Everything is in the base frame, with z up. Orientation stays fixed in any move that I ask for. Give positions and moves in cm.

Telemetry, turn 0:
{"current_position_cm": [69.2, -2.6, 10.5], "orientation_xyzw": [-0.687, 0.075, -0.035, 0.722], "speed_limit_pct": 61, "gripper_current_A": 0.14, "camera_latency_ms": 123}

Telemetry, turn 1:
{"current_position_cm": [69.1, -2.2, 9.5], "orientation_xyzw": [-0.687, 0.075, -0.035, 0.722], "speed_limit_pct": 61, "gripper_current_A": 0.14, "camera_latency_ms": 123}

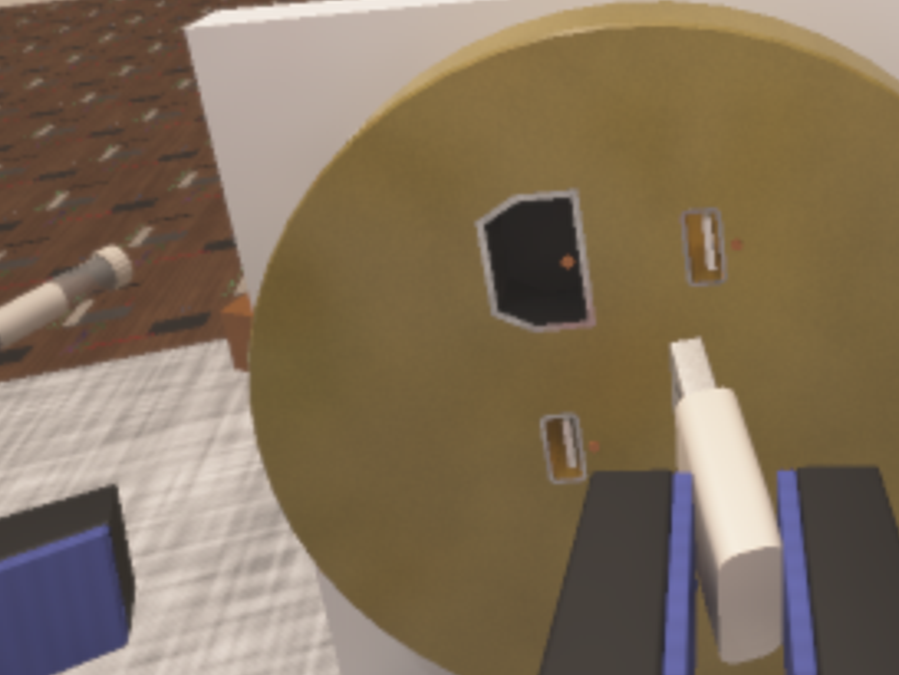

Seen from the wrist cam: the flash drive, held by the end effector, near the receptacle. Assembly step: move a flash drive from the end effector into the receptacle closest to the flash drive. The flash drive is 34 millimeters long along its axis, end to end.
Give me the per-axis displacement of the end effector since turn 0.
[-0.1, 0.4, -1.0]
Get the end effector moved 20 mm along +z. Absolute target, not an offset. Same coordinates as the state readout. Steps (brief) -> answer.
Now at [69.1, -2.2, 9.5]
Move by [0.0, 0.0, 2.0]
x: 69.1 + 0.0 = 69.1
y: -2.2 + 0.0 = -2.2
z: 9.5 + 2.0 = 11.5
Answer: [69.1, -2.2, 11.5]
